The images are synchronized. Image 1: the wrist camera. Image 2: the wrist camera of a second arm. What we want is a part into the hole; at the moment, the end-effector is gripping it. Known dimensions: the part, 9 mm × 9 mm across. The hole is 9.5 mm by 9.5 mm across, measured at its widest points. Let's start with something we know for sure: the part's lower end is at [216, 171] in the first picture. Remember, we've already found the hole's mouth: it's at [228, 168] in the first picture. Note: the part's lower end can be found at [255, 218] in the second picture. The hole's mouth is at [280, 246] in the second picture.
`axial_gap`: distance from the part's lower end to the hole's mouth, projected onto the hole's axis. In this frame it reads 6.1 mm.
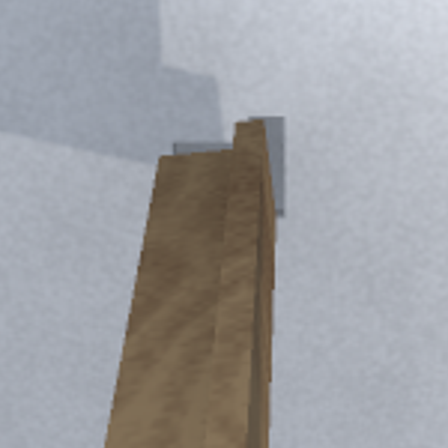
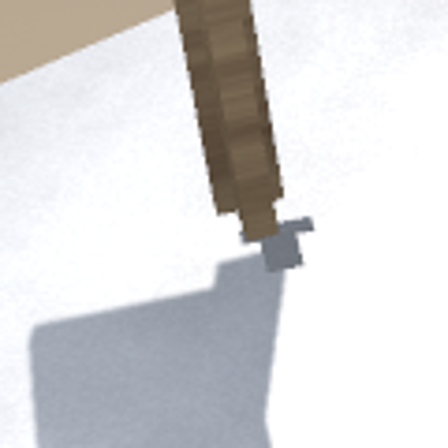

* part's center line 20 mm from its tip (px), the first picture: [203, 290]
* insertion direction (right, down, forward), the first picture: [-0.01, -0.36, 0.93]
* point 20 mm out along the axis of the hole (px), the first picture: [217, 280]
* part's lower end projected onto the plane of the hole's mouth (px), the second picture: [262, 253]
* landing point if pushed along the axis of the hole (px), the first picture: [219, 141]
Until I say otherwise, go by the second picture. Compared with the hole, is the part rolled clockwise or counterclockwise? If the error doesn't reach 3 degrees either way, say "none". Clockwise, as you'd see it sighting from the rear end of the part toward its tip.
counterclockwise
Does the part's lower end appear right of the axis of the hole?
no
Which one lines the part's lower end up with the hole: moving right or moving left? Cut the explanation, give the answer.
right
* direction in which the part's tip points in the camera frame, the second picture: [0.04, 0.78, 0.63]
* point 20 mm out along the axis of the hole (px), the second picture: [259, 128]
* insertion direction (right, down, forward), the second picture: [0.04, 0.78, 0.63]
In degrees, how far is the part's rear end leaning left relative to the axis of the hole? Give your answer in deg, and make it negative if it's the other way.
0
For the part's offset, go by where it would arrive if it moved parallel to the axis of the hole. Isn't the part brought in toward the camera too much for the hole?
Yes
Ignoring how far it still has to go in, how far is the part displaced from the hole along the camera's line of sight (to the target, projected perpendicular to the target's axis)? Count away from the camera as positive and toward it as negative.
-0.8 mm
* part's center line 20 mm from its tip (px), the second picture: [233, 98]
